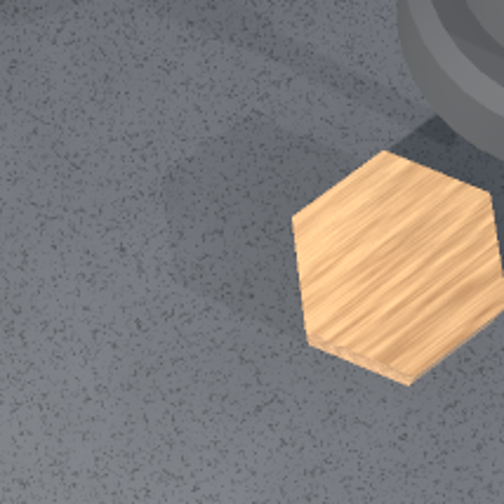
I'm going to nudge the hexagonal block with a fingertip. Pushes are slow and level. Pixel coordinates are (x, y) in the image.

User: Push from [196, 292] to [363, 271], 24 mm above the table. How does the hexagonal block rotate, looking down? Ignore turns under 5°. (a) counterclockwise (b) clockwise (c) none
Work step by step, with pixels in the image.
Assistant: In the image, it goes mostly right.
The center of mass is at [396, 271]. Projected to the push's height, it's at [397, 266].
The push's line passes through the center of mass.
Pushing right, through the center of mass, slides it with almost no turn.
Answer: c
